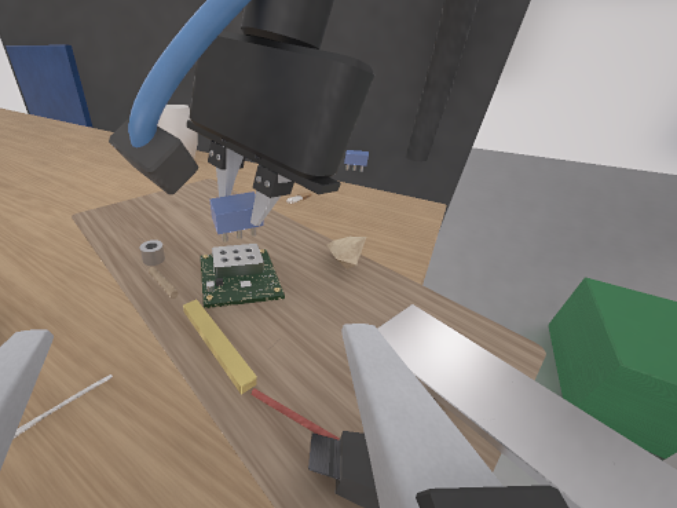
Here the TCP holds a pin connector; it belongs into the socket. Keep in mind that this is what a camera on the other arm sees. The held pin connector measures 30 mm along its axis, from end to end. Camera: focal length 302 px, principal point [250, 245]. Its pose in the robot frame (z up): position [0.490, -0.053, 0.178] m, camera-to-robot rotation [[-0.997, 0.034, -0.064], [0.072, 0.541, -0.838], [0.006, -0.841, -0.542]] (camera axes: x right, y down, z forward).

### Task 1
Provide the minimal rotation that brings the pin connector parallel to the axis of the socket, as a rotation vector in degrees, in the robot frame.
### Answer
[5, -2, 0]

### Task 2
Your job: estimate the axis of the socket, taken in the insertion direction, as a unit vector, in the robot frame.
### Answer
[0.00, 0.00, -1.00]

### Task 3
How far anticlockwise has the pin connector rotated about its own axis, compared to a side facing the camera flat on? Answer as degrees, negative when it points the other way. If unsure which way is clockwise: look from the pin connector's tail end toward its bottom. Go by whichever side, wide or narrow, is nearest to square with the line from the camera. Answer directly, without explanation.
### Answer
12

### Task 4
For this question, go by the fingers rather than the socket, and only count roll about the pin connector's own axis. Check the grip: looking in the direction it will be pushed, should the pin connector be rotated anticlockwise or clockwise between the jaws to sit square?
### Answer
It should be rotated anticlockwise between the jaws.

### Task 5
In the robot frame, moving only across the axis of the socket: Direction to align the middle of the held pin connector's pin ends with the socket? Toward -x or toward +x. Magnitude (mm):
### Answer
1 mm +x

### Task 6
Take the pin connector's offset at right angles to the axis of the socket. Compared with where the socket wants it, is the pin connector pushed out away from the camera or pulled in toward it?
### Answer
Pulled in

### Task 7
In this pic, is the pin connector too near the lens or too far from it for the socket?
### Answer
Too near

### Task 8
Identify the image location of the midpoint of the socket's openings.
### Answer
[237, 254]

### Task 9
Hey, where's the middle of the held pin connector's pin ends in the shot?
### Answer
[237, 233]

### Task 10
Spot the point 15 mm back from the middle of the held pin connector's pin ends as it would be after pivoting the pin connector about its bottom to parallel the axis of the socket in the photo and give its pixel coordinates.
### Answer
[237, 217]

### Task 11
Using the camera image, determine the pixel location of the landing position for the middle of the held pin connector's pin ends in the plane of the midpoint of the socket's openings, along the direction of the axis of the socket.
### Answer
[238, 262]
